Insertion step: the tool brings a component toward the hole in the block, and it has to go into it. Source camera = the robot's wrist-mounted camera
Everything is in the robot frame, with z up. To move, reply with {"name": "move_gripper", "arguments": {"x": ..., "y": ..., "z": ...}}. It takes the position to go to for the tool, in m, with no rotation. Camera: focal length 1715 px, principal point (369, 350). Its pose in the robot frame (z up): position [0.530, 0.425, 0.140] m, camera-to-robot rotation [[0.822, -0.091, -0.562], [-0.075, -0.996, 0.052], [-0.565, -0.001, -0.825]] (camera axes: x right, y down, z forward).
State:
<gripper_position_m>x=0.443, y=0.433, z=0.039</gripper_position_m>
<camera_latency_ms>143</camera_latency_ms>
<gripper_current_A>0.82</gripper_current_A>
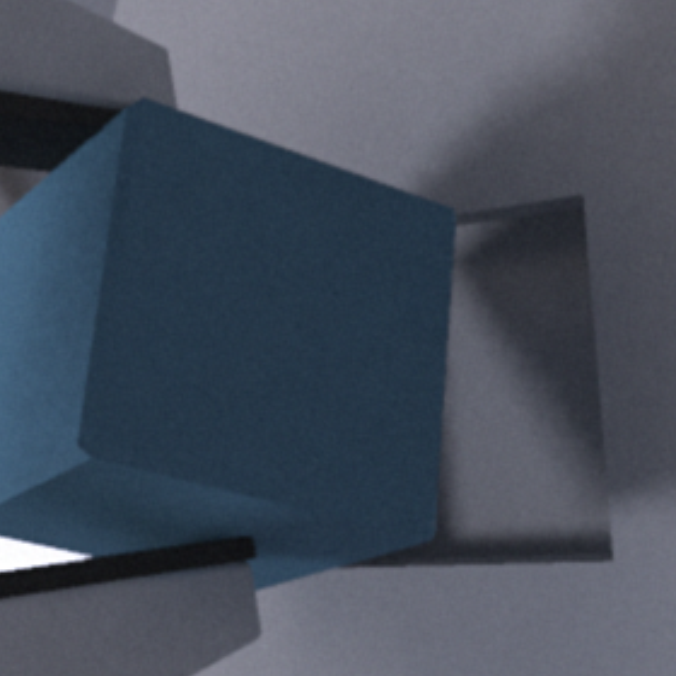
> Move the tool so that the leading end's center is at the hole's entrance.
{"name": "move_gripper", "arguments": {"x": 0.445, "y": 0.434, "z": 0.029}}
